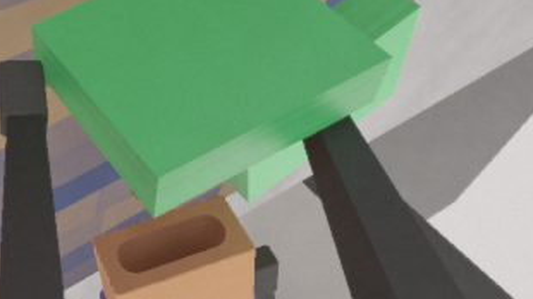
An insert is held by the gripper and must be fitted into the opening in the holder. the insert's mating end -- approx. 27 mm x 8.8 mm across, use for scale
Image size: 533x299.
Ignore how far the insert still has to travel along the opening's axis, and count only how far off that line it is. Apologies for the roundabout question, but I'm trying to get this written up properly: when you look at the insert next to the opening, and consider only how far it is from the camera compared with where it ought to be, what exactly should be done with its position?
Move it closer to the camera
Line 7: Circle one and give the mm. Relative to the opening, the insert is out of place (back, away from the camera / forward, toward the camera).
Back, away from the camera, 2.0 mm
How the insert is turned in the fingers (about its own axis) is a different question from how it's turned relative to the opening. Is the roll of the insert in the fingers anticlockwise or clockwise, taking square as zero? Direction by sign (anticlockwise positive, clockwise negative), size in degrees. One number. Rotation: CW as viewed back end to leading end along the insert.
26
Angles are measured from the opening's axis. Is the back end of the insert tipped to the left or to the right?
right
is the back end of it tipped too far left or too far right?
right
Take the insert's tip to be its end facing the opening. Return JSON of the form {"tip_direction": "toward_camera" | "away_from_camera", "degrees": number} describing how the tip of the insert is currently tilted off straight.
{"tip_direction": "away_from_camera", "degrees": 4}
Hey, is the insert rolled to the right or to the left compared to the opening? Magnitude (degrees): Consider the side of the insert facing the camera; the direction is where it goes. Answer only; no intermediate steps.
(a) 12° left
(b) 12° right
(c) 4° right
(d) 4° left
b
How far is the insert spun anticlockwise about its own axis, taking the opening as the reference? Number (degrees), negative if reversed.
12
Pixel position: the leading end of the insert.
[177, 196]
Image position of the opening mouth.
[170, 243]
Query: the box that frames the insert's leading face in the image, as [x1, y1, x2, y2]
[149, 177, 206, 214]
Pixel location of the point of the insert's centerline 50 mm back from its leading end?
[199, 55]
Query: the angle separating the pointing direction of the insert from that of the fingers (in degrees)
89°
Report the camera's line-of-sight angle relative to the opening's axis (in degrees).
33°
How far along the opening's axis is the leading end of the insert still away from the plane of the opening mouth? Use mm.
17.4 mm
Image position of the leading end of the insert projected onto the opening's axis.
[166, 203]
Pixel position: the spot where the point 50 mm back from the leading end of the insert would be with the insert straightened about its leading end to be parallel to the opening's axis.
[164, 45]
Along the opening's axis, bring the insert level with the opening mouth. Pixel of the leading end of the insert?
[181, 236]
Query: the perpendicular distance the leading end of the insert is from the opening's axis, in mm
3.4 mm
